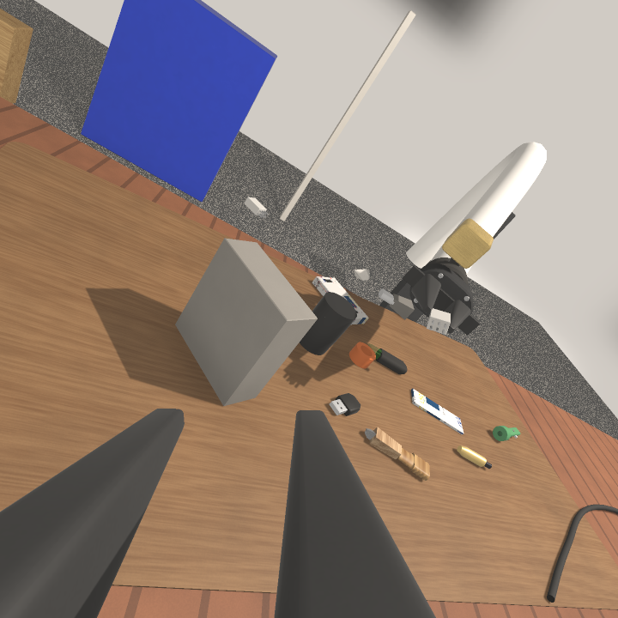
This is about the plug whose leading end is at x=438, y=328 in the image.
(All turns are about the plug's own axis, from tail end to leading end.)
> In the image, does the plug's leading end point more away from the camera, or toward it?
Toward
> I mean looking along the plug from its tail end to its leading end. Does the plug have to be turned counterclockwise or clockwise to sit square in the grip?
Counterclockwise
